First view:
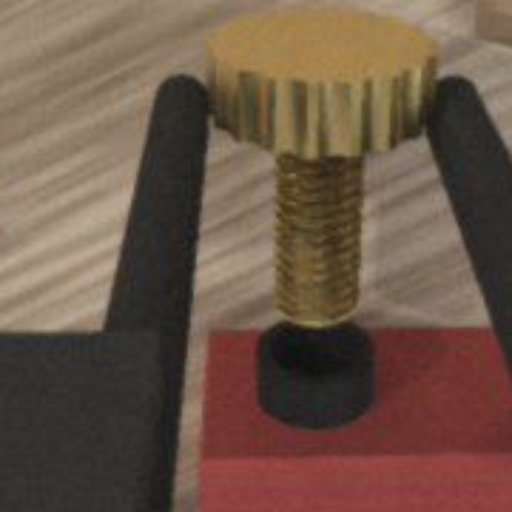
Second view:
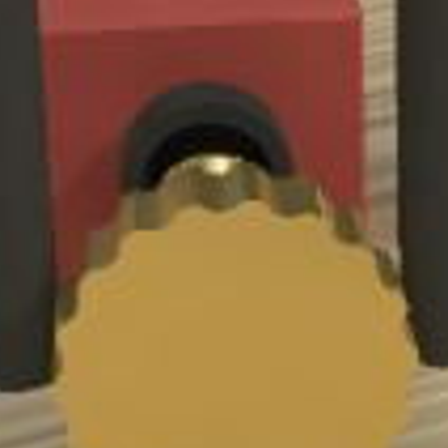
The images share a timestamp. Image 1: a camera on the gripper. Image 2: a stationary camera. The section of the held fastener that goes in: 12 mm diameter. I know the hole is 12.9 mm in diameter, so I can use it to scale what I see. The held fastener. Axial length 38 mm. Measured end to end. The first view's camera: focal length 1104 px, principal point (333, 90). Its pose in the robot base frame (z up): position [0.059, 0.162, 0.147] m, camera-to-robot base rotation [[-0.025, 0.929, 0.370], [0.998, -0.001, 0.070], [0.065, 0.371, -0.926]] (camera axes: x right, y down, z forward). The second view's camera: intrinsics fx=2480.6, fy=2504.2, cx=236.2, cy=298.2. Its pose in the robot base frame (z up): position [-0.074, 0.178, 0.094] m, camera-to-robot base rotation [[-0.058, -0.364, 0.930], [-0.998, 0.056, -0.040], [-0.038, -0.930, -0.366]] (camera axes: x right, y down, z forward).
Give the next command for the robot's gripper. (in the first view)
It's lined up and straight, so push it straight in.
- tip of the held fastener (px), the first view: (316, 304)
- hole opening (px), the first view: (315, 348)
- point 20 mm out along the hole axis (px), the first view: (319, 221)
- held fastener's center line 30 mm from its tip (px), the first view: (321, 102)
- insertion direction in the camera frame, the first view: [-0.03, 0.93, 0.37]
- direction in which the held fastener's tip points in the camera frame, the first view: [-0.03, 0.93, 0.37]
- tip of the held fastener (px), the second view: (213, 212)
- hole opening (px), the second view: (208, 188)
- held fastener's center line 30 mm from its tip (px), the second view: (230, 336)
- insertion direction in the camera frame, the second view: [-0.05, -0.36, 0.93]
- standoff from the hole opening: 0.0072 m
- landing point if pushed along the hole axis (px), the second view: (209, 187)
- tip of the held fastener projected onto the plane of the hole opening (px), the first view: (315, 348)
